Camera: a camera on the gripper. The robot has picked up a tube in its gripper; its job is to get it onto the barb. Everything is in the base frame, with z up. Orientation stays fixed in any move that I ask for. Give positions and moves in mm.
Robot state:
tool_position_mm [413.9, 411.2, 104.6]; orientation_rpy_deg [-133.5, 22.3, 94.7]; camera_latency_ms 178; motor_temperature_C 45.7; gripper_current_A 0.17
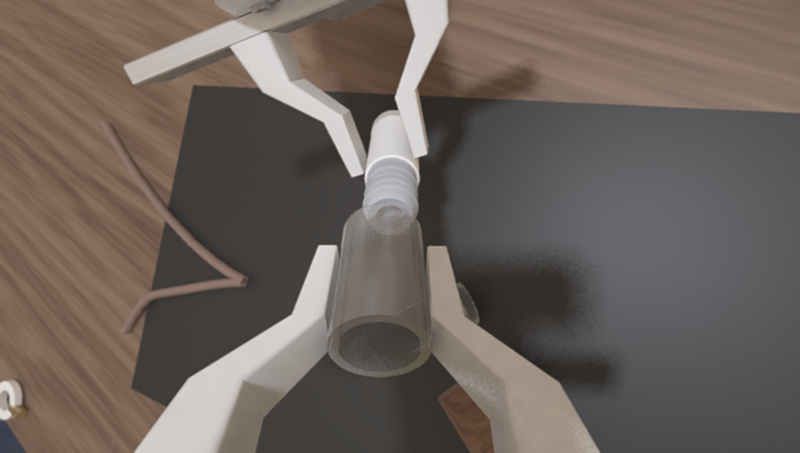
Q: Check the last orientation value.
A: [-133.5, 22.3, 94.7]
